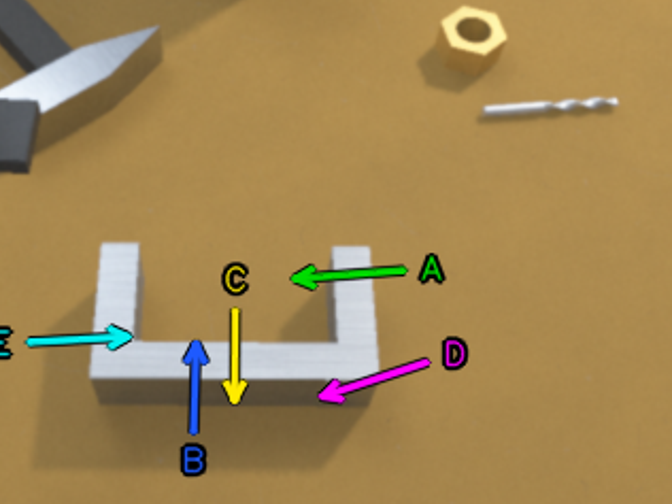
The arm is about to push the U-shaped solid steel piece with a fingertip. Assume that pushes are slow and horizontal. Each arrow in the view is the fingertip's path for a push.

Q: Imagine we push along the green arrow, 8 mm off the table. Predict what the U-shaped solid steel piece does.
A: It slides, and turns counterclockwise by about 15° (seen from above).
